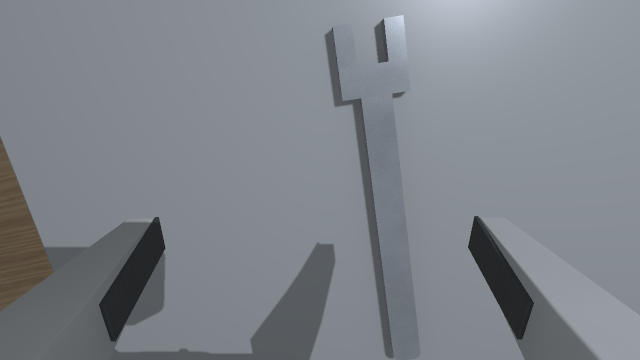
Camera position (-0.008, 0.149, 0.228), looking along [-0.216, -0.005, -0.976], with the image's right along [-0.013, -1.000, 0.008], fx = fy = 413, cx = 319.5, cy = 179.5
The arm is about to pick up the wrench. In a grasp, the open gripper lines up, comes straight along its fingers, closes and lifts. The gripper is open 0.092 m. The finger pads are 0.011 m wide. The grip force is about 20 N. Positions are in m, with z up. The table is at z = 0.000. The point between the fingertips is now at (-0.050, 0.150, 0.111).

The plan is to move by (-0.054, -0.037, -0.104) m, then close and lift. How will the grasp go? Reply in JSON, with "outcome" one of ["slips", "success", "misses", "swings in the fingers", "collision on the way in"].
{"outcome": "success"}

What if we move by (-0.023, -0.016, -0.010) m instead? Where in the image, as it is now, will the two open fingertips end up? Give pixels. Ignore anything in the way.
(228, 287) and (503, 286)

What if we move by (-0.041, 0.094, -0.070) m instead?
(28, 267) and (218, 266)
